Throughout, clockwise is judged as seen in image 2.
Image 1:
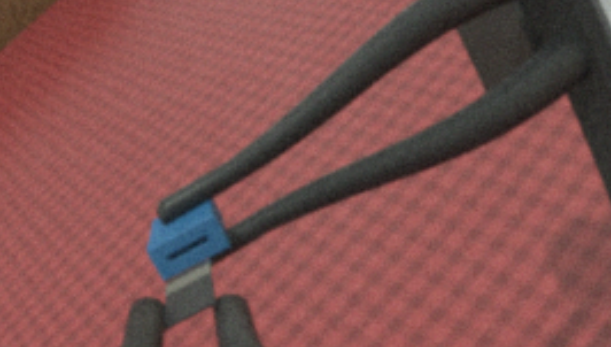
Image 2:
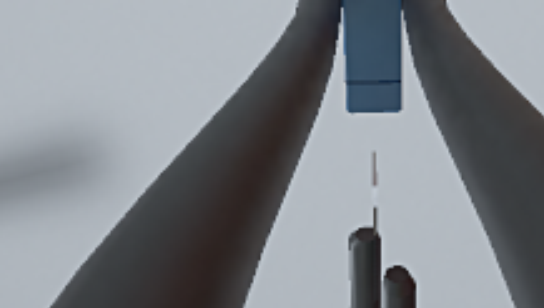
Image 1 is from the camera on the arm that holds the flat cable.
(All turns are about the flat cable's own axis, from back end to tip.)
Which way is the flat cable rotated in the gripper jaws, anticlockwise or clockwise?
clockwise
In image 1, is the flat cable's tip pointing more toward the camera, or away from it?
away
